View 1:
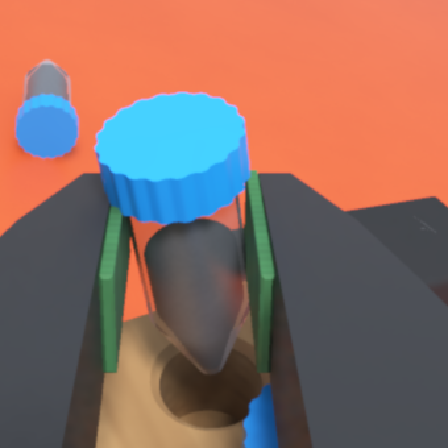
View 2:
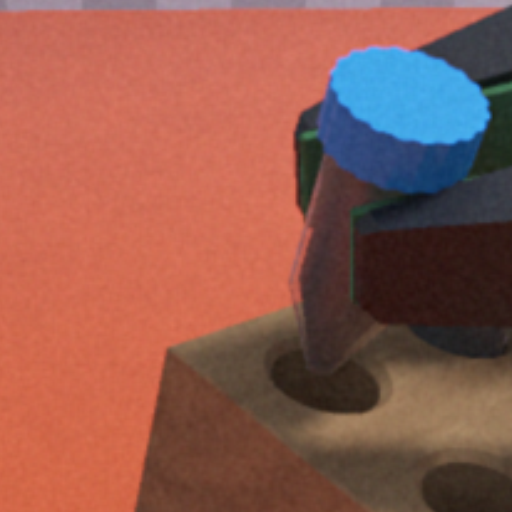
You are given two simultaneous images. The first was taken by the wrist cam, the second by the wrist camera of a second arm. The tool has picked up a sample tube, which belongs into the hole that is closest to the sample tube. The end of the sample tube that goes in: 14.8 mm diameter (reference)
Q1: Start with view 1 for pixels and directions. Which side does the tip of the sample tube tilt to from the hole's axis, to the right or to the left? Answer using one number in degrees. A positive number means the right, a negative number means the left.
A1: +8
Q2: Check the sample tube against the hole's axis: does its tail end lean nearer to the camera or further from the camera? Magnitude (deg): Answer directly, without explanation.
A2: Further, 2°
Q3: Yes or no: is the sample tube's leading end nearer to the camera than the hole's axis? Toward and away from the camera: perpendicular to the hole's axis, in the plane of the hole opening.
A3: No
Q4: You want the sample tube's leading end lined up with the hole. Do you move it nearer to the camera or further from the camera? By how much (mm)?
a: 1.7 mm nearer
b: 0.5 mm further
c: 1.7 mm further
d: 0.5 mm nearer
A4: a
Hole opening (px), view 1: x=211, y=379
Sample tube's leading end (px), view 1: x=211, y=364
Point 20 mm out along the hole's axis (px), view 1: x=214, y=286
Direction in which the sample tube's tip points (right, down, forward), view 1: [0.14, 0.78, 0.62]
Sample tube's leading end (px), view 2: x=319, y=366
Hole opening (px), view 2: x=328, y=374
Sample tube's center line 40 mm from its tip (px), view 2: x=404, y=111
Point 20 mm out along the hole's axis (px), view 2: x=366, y=246
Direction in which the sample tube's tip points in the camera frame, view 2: [-0.18, 0.60, 0.78]
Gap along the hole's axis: 1.2 mm
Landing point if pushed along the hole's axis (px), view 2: x=317, y=374
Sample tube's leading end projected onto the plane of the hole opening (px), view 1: x=210, y=370
